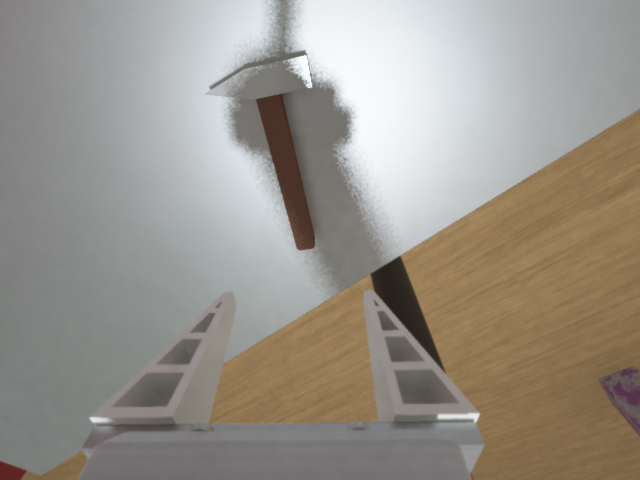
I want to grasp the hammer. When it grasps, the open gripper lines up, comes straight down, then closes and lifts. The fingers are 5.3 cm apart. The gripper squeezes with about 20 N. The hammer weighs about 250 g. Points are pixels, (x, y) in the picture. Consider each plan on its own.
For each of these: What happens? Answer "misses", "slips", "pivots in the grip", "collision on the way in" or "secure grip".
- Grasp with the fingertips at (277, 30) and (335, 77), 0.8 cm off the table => slips
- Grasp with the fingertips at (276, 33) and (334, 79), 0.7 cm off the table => slips
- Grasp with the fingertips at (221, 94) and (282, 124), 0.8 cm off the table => collision on the way in
